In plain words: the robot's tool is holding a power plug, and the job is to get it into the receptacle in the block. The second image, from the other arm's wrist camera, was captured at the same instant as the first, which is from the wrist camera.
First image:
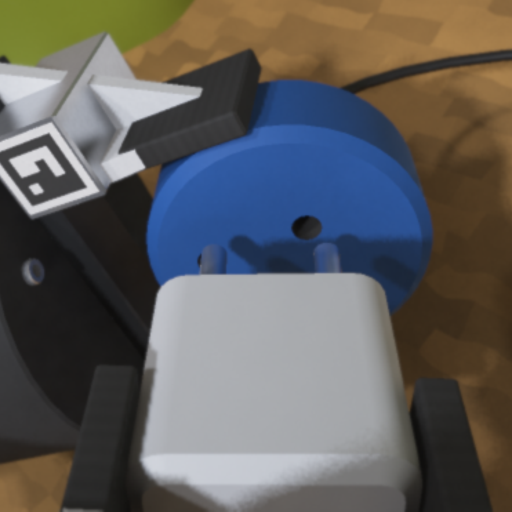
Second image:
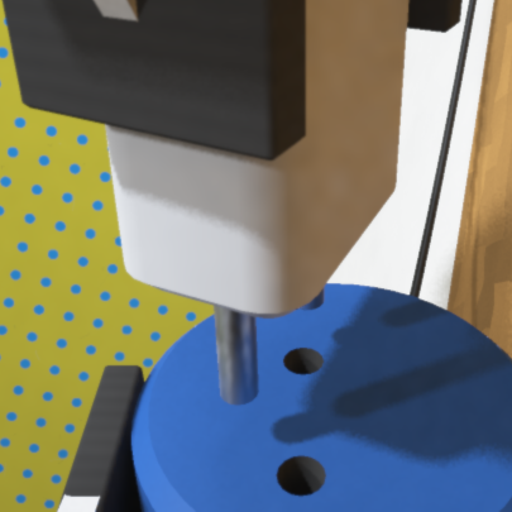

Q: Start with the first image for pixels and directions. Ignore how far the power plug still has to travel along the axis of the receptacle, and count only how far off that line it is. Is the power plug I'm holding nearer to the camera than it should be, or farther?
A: It's nearer than it should be.
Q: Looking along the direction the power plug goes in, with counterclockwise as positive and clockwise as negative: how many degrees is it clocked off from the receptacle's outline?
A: -23°
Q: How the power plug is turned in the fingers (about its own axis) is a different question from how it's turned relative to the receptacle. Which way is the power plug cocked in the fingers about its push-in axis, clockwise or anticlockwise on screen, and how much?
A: anticlockwise, 3°
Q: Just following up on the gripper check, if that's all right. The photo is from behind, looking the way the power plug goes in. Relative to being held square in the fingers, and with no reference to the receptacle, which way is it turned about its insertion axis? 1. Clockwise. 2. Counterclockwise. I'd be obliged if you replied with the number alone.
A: 2
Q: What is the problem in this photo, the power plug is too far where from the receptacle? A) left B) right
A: B
